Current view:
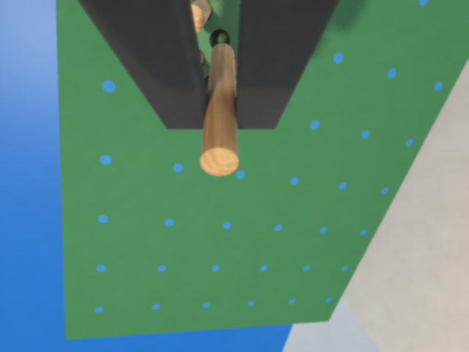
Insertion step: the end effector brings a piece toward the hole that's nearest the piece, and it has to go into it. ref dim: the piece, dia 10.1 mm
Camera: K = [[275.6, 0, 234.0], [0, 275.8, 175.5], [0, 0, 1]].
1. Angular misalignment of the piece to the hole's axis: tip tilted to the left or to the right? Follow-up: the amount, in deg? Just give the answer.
0°

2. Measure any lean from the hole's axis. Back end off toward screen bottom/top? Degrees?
Toward screen bottom, 10°

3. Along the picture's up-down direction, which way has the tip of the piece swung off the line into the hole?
Upward
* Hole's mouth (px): (219, 40)
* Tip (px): (222, 55)
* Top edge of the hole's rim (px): (219, 29)
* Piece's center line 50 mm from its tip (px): (220, 120)

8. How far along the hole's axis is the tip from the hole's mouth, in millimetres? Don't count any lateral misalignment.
Unclear from nearly end-on: roughly 36 to 55 mm. A look from the side would settle it.
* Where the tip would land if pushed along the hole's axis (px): (224, 38)
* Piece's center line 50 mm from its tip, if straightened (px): (219, 93)
